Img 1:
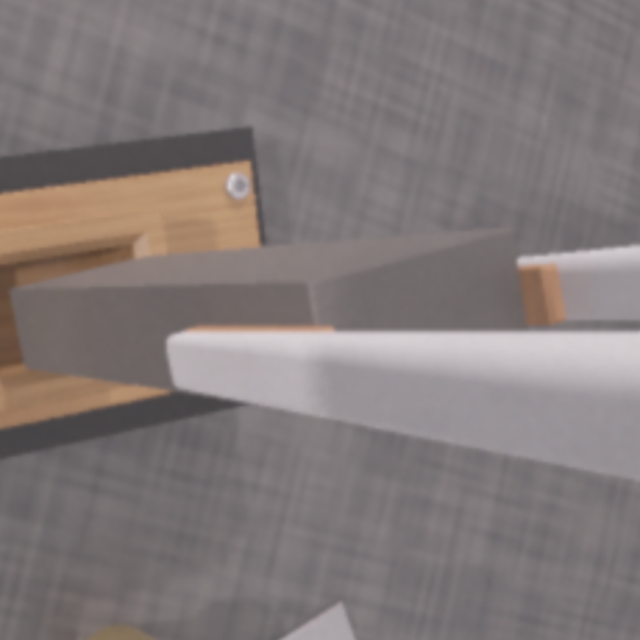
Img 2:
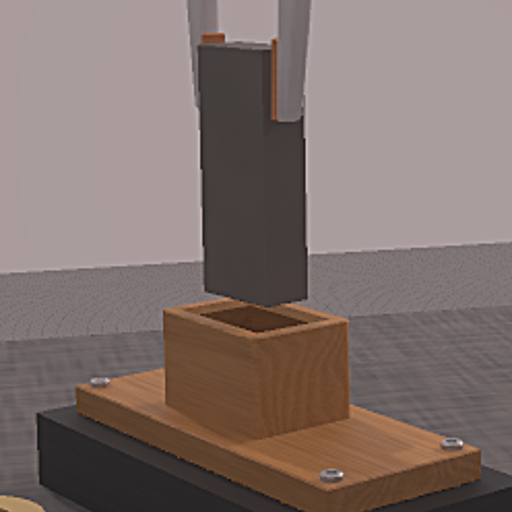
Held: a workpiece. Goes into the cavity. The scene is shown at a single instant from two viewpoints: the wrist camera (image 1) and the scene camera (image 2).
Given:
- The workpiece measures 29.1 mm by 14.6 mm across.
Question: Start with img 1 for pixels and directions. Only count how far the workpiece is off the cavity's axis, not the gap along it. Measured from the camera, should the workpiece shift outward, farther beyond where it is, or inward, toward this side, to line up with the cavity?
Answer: Inward
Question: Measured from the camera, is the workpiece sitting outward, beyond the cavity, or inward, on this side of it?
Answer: Outward
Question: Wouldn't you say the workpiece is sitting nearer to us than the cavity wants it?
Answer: No
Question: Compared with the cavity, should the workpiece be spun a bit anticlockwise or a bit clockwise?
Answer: clockwise
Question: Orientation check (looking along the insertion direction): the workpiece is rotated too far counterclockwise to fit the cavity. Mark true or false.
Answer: True
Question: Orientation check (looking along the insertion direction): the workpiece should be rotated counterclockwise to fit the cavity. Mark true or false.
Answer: False
